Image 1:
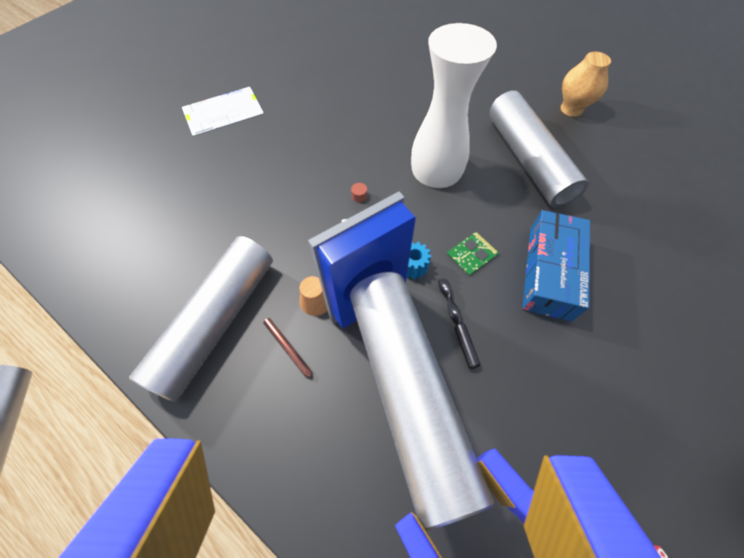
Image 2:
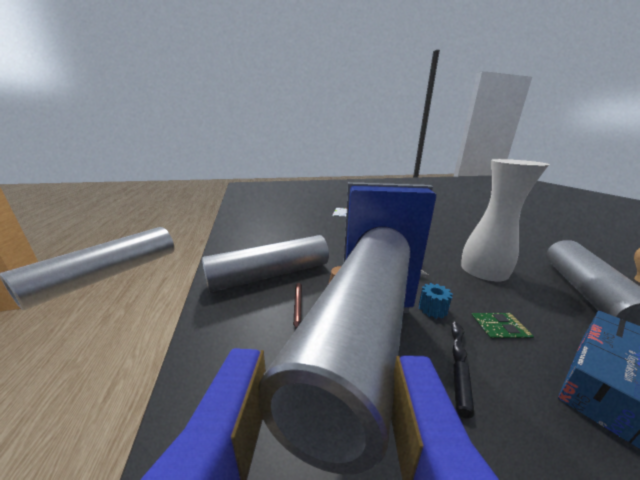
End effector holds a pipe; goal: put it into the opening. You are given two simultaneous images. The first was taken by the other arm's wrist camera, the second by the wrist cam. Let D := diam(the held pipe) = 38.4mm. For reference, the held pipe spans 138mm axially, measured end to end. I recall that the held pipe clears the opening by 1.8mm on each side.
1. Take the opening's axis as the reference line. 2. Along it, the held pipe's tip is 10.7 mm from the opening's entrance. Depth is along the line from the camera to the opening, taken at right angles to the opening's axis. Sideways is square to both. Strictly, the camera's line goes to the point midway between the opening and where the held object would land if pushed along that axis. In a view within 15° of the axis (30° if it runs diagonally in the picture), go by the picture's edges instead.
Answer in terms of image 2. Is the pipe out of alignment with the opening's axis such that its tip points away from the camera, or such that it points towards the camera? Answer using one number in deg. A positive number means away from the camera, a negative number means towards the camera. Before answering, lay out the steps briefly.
Tip at [383, 251]
50 mm back along its center line: [372, 280]
If it were straight, that would be at [397, 289]
The difference has a component of 14.0 px towards the camera
At about 1.44 px/mm, that's 14.0 / 1.44 = 9.7 mm
Its back end leans asin(9.7 / 50) = 11° that way, so its tip points away from the camera
Answer: 11

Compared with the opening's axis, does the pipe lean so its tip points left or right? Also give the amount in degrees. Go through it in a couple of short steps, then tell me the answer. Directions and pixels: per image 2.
Tip at [383, 251]
50 mm back along its center line: [372, 280]
If it were straight, that would be at [397, 289]
The difference has a component of 20.9 px left
At about 1.73 px/mm, that's 20.9 / 1.73 = 12.1 mm
Its back end leans asin(12.1 / 50) = 14° that way, so its tip points right
Answer: 14 degrees right

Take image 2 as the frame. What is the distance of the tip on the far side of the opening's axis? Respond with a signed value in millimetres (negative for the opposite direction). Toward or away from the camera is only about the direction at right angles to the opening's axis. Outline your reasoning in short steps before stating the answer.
Image 2: tip at [383, 251], opening at [380, 250]
Image 1: tip at [377, 289], opening at [368, 281]
Let g be the gap along the axis, d the offset away from image 2's camera, and s the offset to the right in image 2
s ≈ 2.0 mm
In image 2 it looks 1.4 mm out along the axis: 0.47 g + 0.88 d - 0.01 s = 1.4
In image 1 it looks 8.1 mm out along the axis: 0.92 g + 0.39 d - 0.05 s = 8.1
Solving: g = 10.6 mm, d = -4.1 mm
Answer: -4.1

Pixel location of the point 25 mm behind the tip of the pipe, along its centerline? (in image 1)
[388, 321]

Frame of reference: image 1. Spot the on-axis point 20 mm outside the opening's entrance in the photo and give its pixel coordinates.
[384, 302]

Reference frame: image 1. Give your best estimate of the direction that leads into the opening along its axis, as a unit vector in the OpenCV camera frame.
[-0.56, -0.73, 0.39]

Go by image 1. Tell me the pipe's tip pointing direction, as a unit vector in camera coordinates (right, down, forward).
[-0.28, -0.80, 0.52]

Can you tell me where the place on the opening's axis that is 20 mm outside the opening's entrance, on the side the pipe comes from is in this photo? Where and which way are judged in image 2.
[384, 262]

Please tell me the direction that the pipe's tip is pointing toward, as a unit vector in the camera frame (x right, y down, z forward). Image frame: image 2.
[0.32, -0.30, 0.90]

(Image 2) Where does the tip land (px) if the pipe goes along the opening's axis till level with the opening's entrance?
[381, 245]

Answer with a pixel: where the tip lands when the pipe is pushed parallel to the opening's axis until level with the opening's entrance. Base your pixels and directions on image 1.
[368, 278]

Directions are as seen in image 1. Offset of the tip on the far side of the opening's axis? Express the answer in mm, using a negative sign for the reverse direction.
-4.2

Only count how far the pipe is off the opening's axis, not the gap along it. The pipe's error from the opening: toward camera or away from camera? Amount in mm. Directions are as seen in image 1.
Toward camera, 4.2 mm.

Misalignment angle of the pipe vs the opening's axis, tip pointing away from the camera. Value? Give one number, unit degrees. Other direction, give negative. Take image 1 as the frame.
10

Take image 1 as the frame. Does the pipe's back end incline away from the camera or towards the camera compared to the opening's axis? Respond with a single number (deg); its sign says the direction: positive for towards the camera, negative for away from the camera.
10
